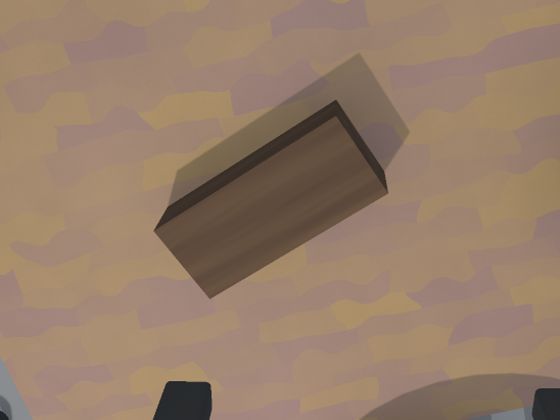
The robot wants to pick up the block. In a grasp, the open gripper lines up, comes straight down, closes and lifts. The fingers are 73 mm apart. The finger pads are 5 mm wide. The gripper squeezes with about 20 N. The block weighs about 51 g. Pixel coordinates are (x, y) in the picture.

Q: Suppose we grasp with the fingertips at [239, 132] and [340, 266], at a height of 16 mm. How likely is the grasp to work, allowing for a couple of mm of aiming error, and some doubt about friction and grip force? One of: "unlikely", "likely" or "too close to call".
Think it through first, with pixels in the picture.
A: Way in: clear.
The fingers overlap it by 9 mm from their tips.
Width at the pads: 37 mm
Once gripped, the pads press on it head-on.
Weight: about 51 g
Center of mass: [272, 200], 7 mm horizontally from the middle of where it's gripped
The pads can hold that.
Answer: likely
